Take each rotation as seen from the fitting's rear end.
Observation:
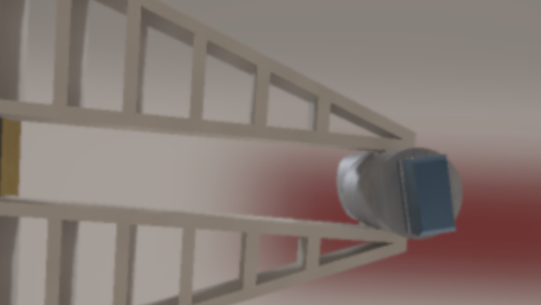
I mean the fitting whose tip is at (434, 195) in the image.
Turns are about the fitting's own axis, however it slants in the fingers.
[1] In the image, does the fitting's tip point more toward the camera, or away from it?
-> toward
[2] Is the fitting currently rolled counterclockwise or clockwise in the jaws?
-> clockwise
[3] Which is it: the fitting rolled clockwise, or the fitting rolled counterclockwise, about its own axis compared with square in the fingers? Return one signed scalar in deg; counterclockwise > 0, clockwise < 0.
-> -13
